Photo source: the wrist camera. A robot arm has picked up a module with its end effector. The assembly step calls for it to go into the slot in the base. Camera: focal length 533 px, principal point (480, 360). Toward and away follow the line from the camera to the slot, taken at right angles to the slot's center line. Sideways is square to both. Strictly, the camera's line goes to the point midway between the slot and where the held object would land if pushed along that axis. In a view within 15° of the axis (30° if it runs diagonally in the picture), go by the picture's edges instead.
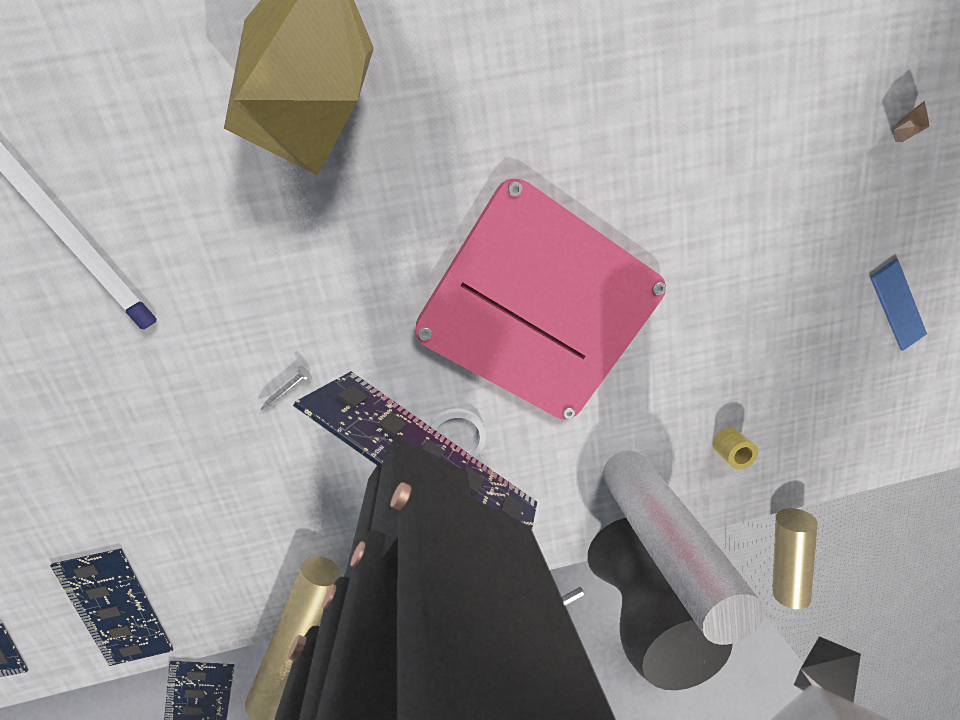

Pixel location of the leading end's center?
(442, 437)

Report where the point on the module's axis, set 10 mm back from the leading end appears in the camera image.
(433, 449)

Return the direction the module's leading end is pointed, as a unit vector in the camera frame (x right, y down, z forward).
[0.19, -0.21, 0.96]

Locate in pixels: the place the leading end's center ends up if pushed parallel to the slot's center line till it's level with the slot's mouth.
(426, 346)

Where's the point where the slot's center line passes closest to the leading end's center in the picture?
(587, 401)

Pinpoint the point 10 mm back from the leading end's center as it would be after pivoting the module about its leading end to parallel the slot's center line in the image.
(445, 453)

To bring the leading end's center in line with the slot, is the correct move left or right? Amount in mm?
right, 46.8 mm

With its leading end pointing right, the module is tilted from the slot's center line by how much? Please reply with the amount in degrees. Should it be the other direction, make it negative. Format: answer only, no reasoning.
14

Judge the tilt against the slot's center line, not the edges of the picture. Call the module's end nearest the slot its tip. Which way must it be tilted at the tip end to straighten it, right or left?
left

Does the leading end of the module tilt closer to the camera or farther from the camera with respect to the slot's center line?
farther

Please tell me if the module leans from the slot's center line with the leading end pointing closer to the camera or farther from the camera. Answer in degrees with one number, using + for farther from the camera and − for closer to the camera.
16
